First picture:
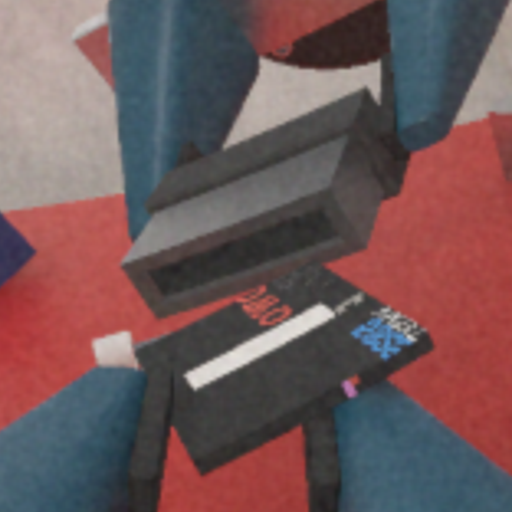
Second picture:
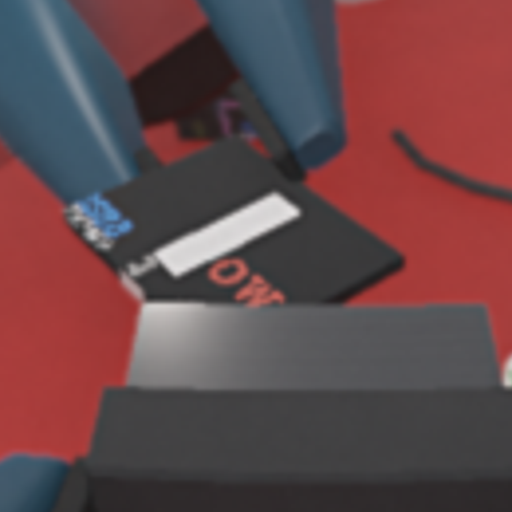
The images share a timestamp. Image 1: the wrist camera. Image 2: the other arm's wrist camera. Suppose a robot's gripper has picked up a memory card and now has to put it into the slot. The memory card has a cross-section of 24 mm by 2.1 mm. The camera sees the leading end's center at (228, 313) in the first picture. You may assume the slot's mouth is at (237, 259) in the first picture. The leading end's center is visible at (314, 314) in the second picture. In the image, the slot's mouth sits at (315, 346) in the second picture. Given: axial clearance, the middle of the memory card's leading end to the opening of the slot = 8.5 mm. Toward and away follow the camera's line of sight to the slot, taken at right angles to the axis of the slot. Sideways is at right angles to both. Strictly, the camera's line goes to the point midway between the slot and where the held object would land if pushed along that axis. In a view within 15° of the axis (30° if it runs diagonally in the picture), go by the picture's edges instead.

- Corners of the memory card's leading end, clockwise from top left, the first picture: (132, 350), (313, 259), (320, 273), (139, 365)
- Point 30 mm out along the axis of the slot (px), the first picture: (154, 417)
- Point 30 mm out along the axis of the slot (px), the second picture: (315, 189)
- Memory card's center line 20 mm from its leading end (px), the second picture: (206, 224)
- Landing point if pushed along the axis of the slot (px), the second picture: (314, 365)
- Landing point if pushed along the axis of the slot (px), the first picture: (247, 273)

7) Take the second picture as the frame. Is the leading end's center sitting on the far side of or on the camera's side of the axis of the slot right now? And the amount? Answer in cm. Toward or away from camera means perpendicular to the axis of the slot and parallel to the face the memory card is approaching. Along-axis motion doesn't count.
Far side, 0.24 cm

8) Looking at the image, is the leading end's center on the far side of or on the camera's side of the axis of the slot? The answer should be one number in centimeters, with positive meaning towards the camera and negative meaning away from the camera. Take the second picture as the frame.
-0.24

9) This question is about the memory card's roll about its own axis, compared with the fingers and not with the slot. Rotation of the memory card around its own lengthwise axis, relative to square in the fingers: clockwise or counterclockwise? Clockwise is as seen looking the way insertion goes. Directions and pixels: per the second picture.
Counterclockwise

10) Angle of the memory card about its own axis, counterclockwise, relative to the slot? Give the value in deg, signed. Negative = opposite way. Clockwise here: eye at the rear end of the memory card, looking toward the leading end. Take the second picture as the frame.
-7

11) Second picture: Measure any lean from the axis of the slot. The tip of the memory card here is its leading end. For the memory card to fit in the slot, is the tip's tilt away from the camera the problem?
Yes

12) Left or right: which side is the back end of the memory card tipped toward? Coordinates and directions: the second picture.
Left

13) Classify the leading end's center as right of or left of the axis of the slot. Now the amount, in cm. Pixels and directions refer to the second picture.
0.00 cm
